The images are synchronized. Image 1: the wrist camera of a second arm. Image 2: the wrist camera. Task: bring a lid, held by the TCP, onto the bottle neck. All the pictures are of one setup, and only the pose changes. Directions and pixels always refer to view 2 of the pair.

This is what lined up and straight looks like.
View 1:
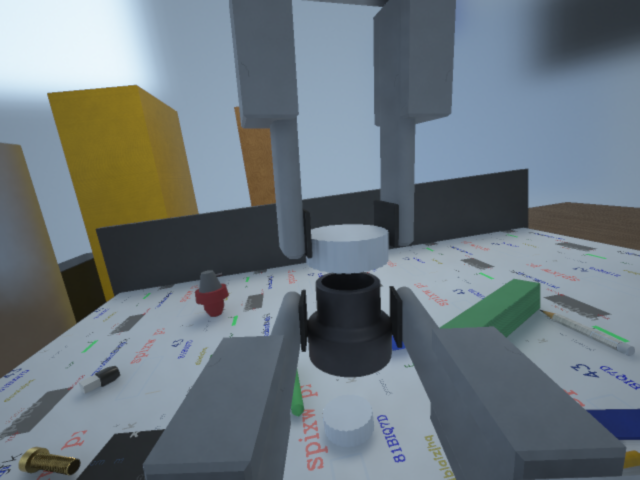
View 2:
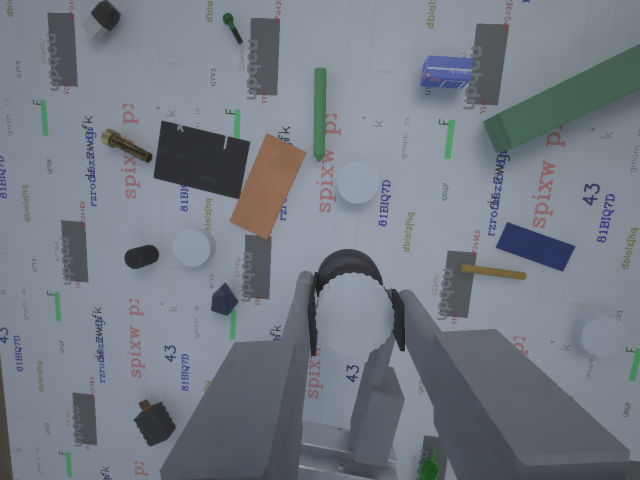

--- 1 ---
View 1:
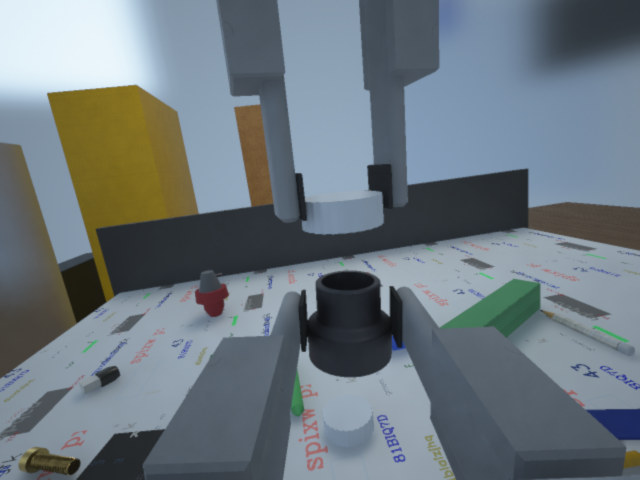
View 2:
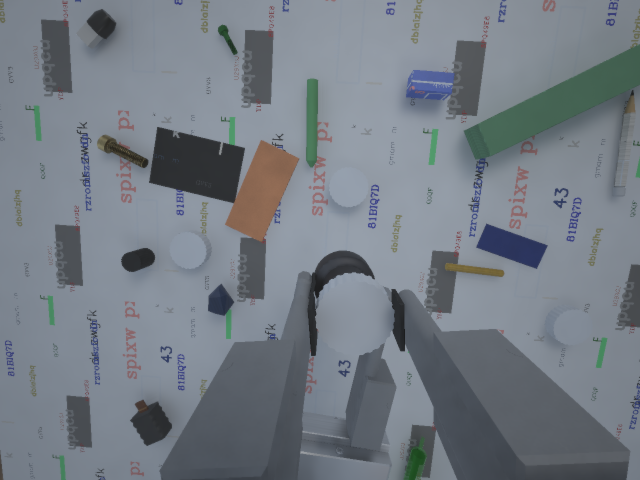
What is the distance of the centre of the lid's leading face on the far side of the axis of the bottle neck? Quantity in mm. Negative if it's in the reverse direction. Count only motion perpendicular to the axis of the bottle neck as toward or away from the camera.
-4.3
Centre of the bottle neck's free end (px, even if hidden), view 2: x=348, y=297
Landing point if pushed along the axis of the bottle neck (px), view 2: x=347, y=290
